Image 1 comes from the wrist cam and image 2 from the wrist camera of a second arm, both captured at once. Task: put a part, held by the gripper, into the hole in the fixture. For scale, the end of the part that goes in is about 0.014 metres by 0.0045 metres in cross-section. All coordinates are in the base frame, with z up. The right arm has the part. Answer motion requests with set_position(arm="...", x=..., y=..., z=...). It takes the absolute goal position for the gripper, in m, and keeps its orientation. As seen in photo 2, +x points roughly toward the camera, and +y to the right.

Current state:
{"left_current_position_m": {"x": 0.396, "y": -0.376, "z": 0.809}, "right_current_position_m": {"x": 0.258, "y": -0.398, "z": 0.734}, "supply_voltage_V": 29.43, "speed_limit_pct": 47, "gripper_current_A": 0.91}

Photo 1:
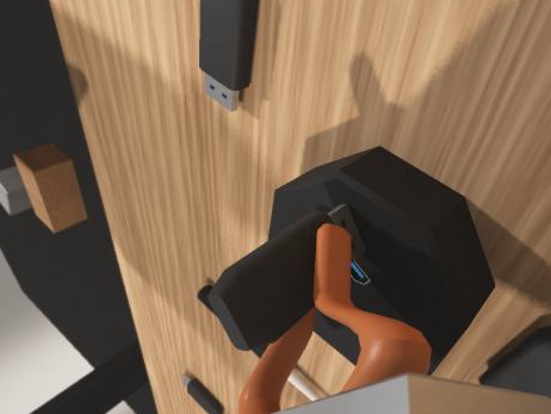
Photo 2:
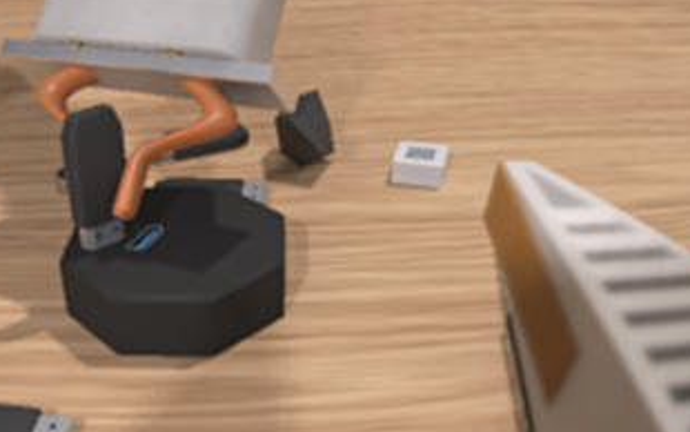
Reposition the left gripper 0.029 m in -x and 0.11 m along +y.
set_position(arm="left", x=0.367, y=-0.266, z=0.809)
